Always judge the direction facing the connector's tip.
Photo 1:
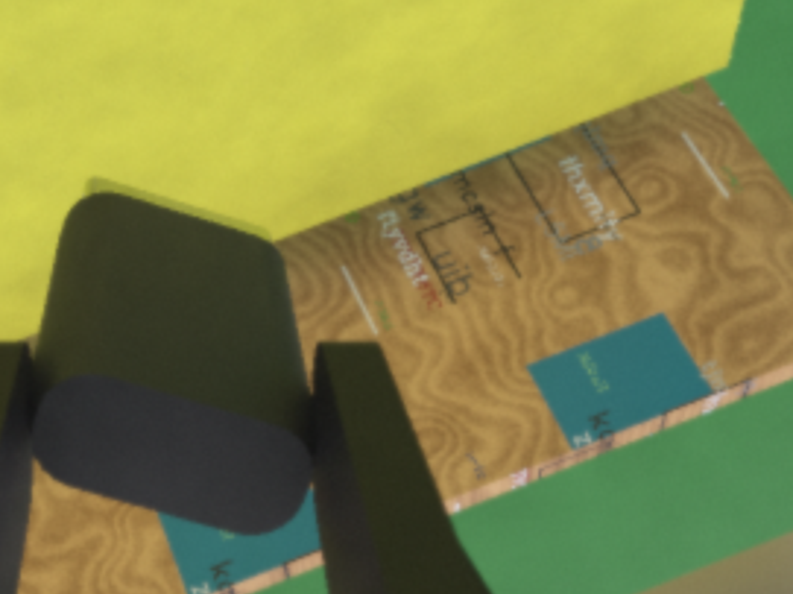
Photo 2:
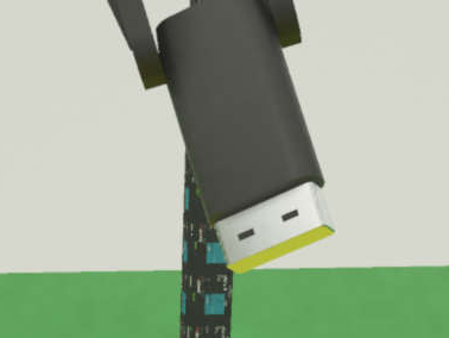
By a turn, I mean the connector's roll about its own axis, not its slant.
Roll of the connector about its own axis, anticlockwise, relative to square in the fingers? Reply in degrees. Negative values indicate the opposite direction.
18
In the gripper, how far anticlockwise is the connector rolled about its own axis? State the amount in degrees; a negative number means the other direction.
18
